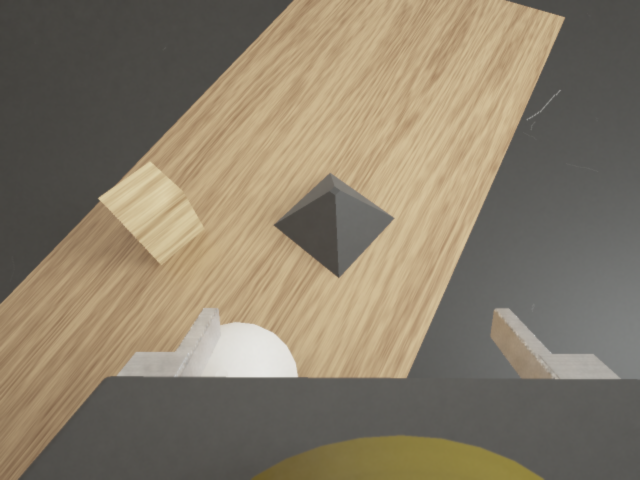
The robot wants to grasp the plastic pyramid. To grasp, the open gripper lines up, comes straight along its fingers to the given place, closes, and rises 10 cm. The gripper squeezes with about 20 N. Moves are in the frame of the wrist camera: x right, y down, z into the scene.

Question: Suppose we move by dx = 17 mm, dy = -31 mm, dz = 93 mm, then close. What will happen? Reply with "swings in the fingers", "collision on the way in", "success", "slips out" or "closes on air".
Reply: slips out

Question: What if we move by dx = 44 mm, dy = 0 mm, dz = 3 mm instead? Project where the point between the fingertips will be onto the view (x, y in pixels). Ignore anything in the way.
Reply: (469, 320)

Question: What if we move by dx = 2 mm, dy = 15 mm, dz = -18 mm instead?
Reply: (365, 378)
